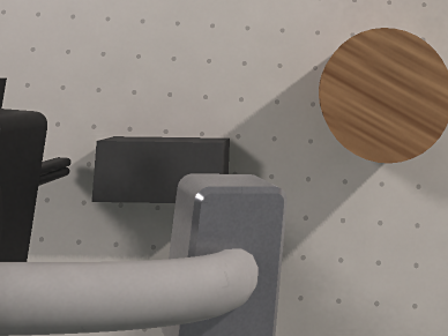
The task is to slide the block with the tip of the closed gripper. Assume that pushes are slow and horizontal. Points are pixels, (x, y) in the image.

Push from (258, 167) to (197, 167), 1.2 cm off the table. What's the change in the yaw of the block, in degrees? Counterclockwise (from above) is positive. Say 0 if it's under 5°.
0
